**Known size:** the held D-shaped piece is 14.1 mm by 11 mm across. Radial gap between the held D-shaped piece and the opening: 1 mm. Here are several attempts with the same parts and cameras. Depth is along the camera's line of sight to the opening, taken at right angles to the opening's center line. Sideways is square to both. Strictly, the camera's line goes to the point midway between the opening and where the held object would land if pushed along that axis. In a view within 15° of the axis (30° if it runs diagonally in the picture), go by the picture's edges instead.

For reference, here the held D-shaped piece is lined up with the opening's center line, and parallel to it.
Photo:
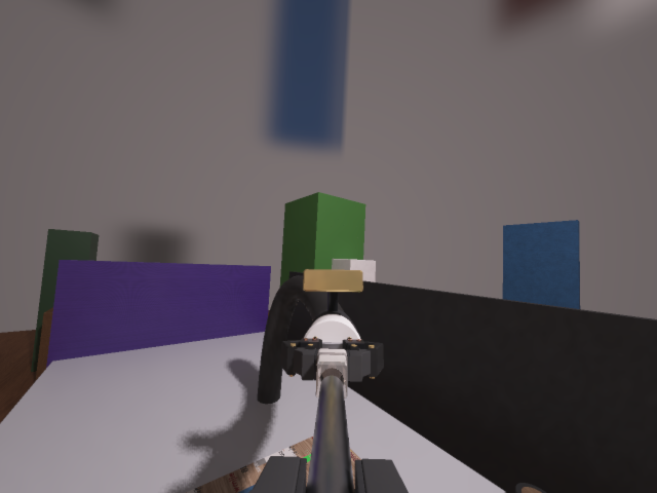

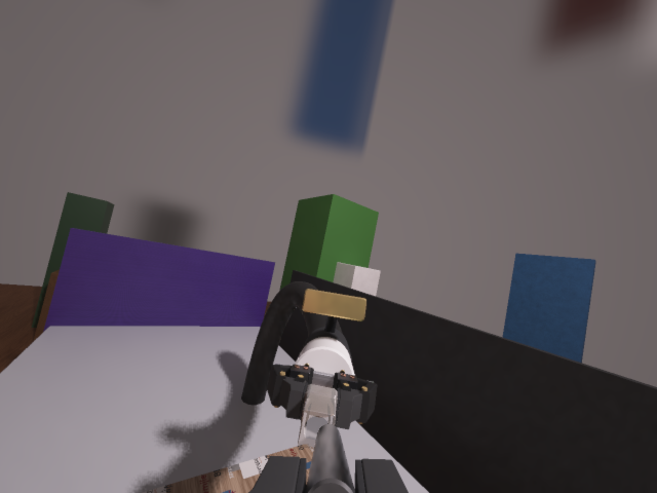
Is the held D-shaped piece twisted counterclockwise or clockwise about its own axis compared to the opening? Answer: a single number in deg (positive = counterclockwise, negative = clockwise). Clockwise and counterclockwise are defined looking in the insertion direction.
+9
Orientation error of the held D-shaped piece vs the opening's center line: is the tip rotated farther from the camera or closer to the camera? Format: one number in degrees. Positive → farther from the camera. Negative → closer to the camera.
+19

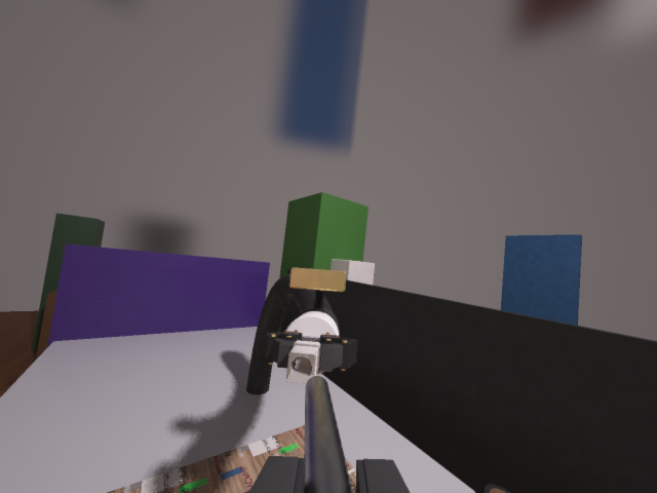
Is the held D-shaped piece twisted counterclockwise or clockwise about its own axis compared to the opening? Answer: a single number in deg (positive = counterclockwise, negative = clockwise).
+23
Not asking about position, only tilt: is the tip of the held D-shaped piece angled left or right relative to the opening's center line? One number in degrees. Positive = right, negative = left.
-6
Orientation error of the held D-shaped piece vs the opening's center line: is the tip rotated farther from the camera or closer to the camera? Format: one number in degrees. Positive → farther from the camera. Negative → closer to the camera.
+2

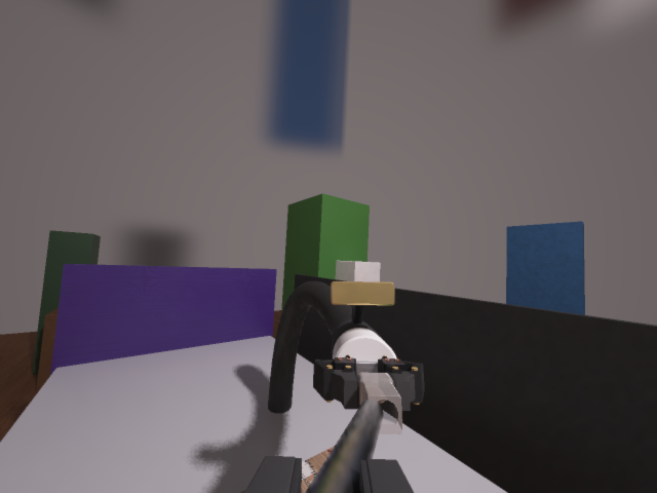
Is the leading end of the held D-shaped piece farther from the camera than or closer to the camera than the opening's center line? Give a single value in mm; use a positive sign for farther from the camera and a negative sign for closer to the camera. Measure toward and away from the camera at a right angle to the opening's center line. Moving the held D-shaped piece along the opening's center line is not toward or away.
-4.5
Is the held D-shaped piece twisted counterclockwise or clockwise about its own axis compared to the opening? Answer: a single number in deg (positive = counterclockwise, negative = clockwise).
-12
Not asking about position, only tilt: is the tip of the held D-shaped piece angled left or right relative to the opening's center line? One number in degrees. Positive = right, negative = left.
+11
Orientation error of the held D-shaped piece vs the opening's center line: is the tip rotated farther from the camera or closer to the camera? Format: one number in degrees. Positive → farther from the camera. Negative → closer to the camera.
+14

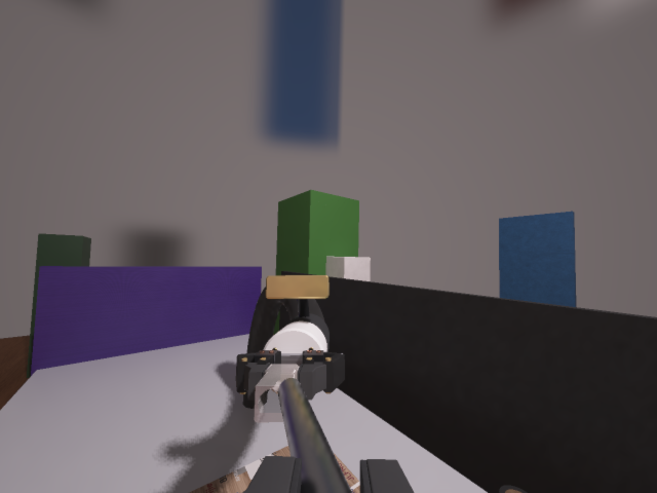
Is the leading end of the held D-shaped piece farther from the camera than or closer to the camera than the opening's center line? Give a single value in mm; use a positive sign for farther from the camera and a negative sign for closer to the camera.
-12.5
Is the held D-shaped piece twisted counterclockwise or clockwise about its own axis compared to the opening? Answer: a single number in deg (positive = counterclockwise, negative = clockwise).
+18
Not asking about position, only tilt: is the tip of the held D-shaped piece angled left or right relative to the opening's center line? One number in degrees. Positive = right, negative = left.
-15
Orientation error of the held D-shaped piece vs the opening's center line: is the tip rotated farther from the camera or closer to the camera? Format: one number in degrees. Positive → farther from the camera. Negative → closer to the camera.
+9

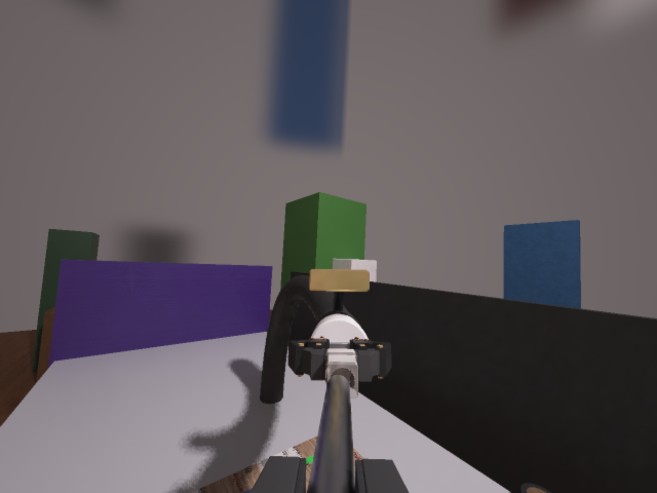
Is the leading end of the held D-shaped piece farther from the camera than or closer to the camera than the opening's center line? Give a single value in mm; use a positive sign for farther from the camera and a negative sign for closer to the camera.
-0.3
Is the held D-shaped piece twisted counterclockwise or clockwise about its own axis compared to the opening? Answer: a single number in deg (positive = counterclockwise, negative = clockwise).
+7
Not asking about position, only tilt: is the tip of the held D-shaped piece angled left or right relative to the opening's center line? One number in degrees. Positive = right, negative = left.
+3
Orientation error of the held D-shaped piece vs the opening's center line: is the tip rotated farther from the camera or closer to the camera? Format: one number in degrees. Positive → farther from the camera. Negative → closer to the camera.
0

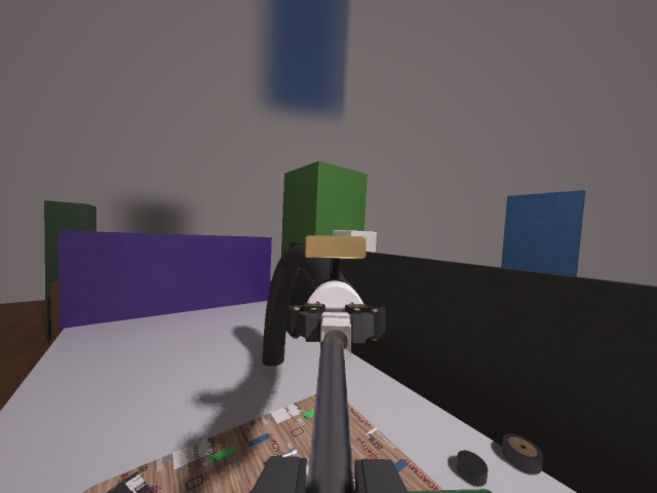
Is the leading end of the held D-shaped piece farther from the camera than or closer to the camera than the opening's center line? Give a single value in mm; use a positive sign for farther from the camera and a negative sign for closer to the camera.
-1.1
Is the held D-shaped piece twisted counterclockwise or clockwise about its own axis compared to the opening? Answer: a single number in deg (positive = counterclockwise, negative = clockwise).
-21
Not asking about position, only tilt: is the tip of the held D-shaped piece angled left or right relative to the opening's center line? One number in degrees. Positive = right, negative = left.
0
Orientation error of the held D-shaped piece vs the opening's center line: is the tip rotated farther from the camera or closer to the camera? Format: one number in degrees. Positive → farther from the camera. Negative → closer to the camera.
-12

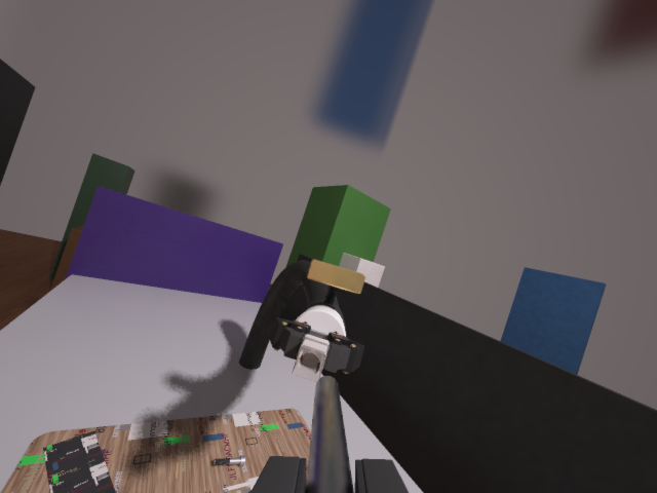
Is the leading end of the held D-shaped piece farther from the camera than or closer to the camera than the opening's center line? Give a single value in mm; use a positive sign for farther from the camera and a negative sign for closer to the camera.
+1.7
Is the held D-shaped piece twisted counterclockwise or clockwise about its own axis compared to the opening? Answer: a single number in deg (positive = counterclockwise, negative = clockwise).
+19
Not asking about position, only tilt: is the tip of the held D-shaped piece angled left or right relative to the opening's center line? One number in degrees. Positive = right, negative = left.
-2
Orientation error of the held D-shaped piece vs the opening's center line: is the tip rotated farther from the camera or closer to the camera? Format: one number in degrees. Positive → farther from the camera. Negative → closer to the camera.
+2
